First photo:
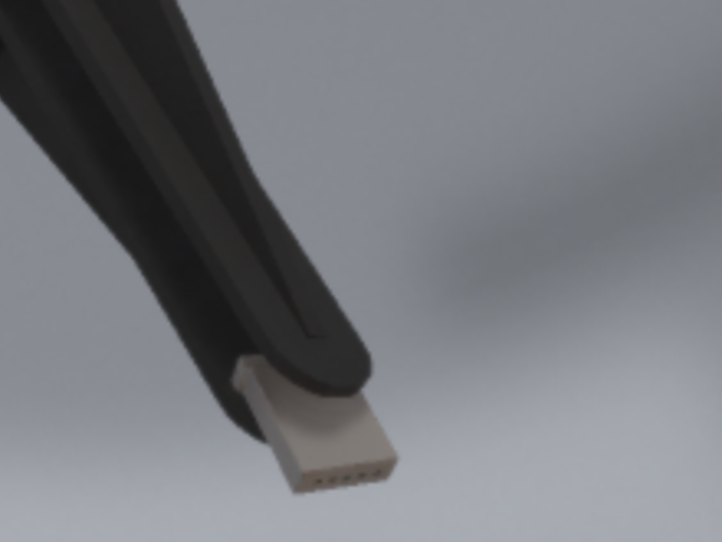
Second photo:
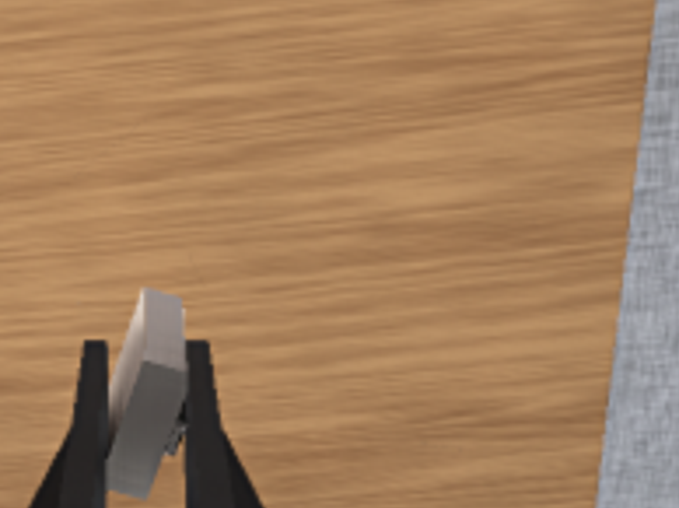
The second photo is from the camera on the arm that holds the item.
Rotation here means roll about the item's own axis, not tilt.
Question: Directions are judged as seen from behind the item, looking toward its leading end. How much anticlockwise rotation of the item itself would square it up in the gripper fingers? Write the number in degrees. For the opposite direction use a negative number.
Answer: +17.8
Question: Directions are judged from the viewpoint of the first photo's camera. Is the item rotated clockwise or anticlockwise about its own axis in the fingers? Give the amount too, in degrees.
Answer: anticlockwise, 17.8°
